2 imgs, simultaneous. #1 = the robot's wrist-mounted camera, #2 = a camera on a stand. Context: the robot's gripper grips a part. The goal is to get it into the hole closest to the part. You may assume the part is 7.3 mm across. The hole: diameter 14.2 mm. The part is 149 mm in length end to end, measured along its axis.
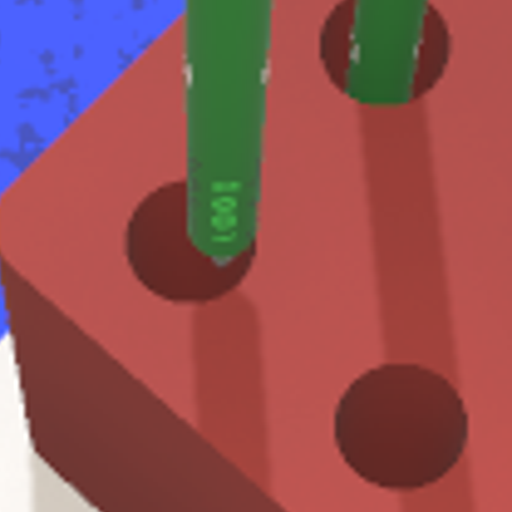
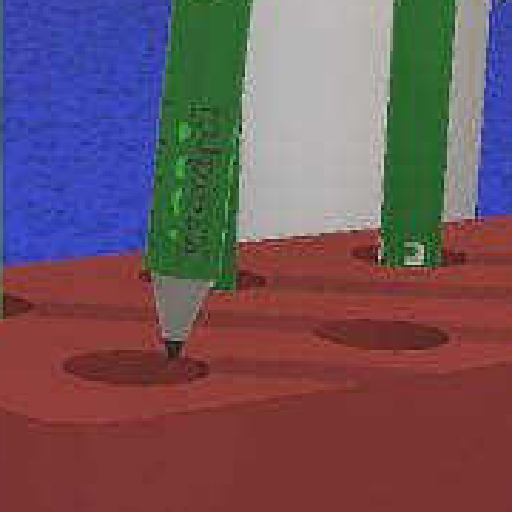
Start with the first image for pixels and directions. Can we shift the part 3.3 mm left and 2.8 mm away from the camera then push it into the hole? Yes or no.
No. Swing the part's back end 5 degrees away from the camera, pivoting on its bottom. Then make that move, and slide it straight in.
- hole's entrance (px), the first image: (190, 241)
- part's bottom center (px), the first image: (221, 264)
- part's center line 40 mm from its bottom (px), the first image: (227, 35)
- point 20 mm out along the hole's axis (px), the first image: (190, 120)
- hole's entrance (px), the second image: (136, 367)
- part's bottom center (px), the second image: (171, 360)
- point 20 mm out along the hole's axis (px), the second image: (140, 155)
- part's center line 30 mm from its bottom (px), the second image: (207, 44)
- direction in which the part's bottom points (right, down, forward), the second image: [-0.14, 0.93, 0.35]
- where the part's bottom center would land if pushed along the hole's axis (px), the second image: (171, 362)
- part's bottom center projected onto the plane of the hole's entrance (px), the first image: (221, 265)
